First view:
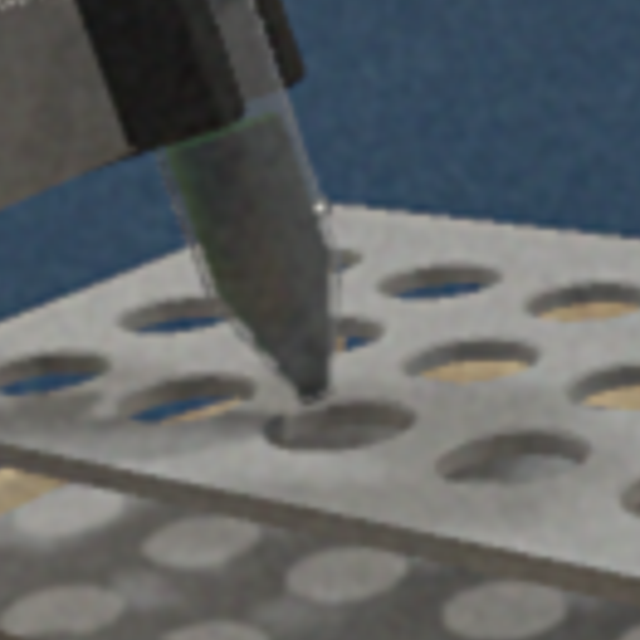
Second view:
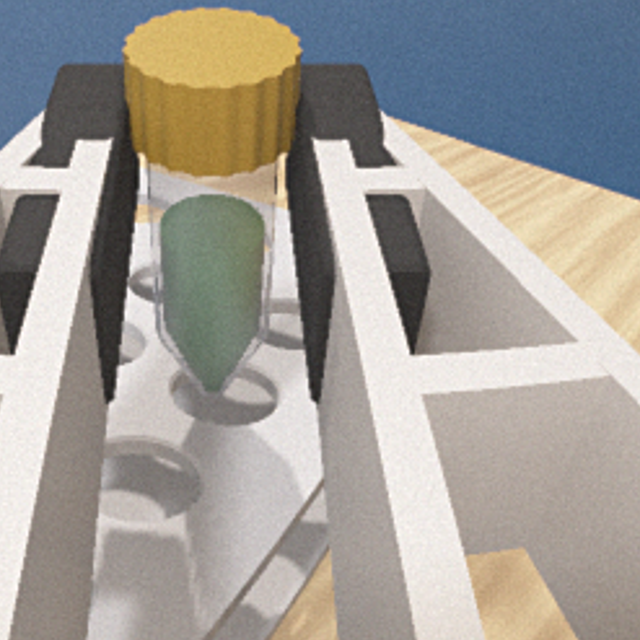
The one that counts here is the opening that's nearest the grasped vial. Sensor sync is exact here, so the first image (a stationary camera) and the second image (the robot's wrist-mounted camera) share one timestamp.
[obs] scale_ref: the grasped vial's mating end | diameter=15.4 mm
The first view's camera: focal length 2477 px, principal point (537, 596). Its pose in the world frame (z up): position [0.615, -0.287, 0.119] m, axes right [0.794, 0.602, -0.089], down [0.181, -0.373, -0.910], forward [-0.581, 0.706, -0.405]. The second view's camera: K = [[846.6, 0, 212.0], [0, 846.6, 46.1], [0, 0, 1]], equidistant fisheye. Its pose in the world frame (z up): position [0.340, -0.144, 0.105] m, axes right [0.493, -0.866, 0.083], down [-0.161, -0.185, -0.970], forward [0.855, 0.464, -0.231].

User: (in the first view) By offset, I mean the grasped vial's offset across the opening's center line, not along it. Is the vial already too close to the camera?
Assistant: No
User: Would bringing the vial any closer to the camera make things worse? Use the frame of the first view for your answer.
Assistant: No
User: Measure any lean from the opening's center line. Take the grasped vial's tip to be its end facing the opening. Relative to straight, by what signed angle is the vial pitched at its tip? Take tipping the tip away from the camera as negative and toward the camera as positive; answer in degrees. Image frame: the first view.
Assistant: +8.0°
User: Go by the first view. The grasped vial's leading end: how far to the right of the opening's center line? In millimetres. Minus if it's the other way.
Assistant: -2.0
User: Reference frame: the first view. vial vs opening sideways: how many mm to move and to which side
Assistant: 2.0 mm, right
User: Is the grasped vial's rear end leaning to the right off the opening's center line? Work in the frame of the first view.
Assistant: no
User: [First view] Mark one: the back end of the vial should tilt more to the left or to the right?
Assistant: right
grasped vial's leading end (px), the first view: (317, 399)
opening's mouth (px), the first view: (339, 424)
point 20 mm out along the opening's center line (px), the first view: (316, 249)
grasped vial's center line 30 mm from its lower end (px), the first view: (225, 139)
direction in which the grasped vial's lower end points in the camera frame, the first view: [0.30, 0.91, 0.28]
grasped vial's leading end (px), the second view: (212, 387)
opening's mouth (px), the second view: (225, 390)
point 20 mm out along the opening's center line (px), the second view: (238, 276)
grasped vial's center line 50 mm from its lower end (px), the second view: (212, 91)
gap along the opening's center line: 2.3 mm
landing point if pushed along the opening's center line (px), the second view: (211, 399)
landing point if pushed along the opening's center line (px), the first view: (319, 418)
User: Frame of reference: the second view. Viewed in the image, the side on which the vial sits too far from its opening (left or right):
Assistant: Left
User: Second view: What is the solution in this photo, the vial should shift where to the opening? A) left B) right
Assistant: B
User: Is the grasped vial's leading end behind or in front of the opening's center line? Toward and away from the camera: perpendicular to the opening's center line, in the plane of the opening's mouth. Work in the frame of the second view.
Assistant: in front
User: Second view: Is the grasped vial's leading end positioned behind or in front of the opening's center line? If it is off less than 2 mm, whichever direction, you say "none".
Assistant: in front
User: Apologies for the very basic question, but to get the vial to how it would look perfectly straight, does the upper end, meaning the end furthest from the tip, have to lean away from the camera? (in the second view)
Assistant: Yes
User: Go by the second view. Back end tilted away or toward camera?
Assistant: toward
